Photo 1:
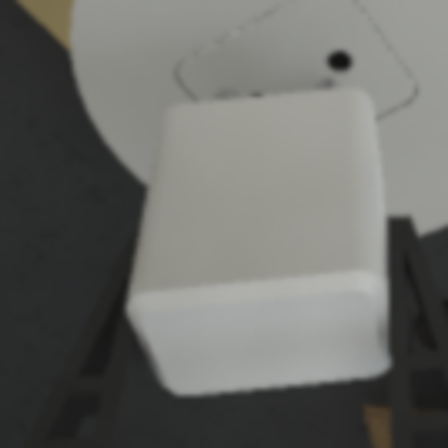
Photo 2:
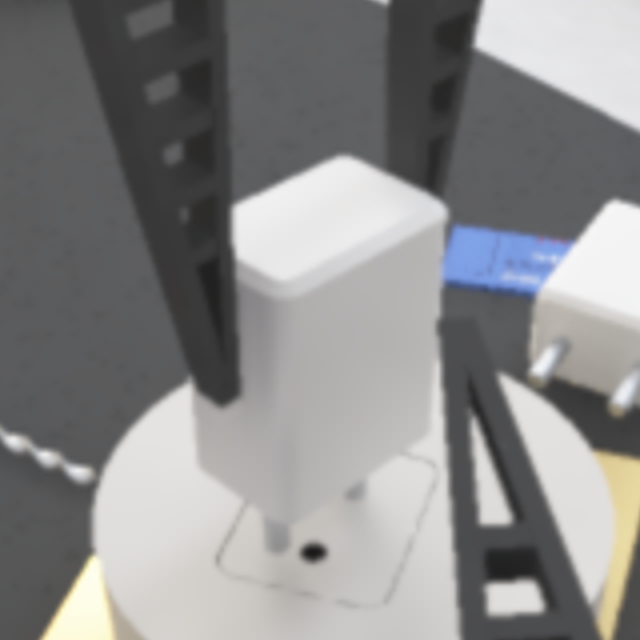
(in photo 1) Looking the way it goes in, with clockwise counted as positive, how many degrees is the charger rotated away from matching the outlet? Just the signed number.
+26
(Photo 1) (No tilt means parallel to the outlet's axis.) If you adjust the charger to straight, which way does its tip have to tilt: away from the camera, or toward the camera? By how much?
Toward the camera, 2 degrees
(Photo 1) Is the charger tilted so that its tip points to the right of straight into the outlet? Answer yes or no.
no
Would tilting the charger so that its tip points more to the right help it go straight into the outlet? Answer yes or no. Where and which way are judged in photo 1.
yes
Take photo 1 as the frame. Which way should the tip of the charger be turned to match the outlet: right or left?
Right
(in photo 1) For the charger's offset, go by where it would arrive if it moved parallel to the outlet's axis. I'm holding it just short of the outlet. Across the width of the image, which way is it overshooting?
To the left.
